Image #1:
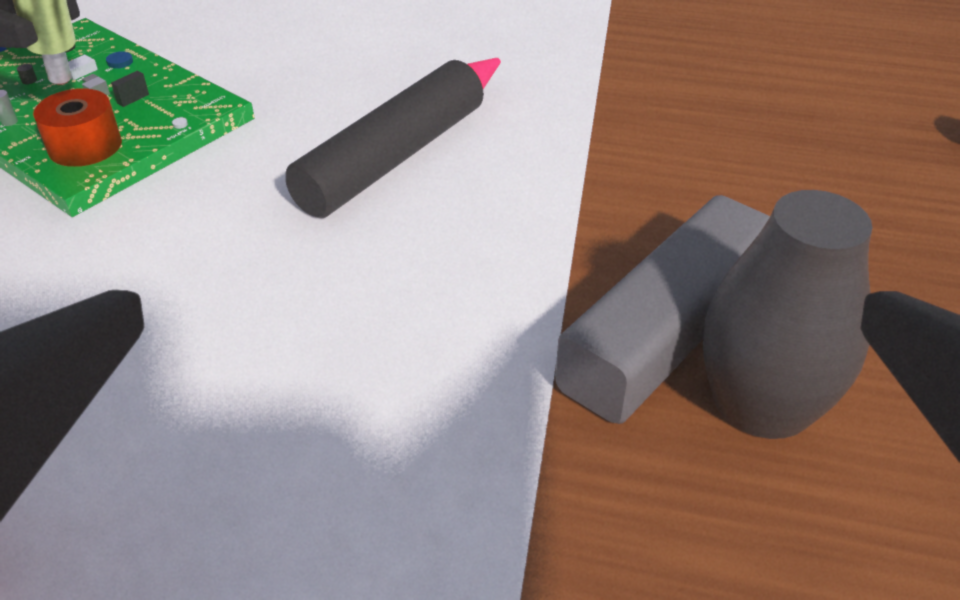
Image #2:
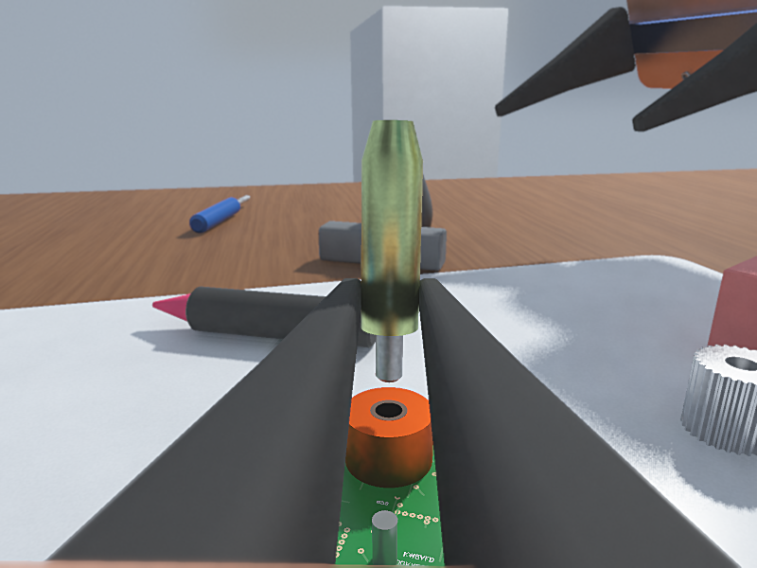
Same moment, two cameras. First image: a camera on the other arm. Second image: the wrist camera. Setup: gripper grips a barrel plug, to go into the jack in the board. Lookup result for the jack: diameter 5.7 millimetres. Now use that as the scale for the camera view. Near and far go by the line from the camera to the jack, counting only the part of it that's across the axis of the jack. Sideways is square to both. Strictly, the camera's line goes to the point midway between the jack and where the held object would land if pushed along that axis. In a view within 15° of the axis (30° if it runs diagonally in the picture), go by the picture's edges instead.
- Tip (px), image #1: [60, 80]
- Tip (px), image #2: [388, 378]
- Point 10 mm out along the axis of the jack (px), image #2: [388, 367]
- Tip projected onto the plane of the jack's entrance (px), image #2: [388, 411]
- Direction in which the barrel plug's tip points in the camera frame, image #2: [-0.01, 0.97, 0.22]
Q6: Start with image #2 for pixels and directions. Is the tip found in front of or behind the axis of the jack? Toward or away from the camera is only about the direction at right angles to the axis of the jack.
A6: In front
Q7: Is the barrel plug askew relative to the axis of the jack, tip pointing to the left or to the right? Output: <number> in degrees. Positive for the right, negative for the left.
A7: -1
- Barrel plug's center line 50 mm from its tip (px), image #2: [392, 122]
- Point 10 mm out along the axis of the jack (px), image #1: [59, 72]
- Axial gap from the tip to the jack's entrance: 8 mm
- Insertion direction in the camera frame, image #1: [0.00, 0.73, 0.69]
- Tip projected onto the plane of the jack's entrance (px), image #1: [69, 106]
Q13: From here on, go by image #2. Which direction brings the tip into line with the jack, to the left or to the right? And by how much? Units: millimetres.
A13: 0 mm
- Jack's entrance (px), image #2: [388, 410]
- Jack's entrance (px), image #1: [71, 107]
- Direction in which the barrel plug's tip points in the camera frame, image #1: [-0.11, 0.68, 0.73]
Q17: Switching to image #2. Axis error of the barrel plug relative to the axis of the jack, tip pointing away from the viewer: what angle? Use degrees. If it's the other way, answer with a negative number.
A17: -7
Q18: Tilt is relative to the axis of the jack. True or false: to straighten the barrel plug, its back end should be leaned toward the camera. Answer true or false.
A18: true
